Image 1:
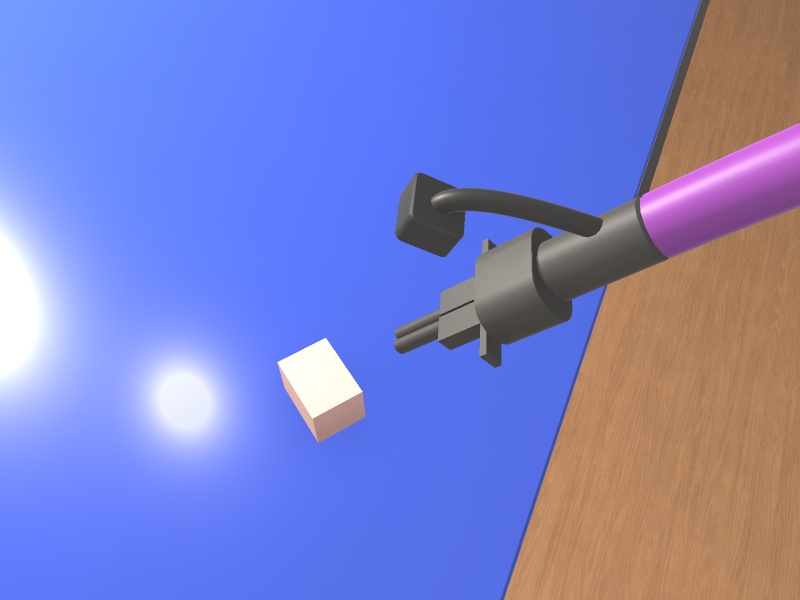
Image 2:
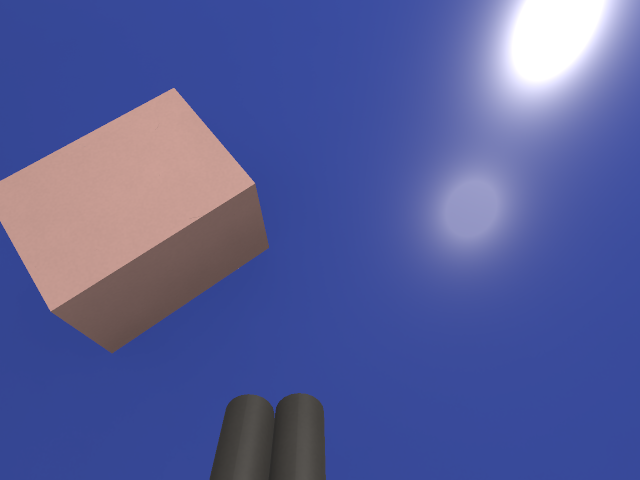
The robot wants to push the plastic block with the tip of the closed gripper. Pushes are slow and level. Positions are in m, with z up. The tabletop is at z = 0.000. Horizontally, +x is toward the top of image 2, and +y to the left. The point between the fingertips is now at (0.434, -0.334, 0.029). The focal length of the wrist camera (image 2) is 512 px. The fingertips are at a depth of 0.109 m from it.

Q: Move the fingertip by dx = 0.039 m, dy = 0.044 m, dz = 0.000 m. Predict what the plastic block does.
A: It slides, and turns clockwise by about 25° (seen from above).

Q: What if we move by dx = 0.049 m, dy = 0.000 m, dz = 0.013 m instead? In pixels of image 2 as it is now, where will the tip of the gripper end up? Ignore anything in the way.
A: (278, 186)

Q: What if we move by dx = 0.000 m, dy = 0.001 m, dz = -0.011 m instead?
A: (273, 423)
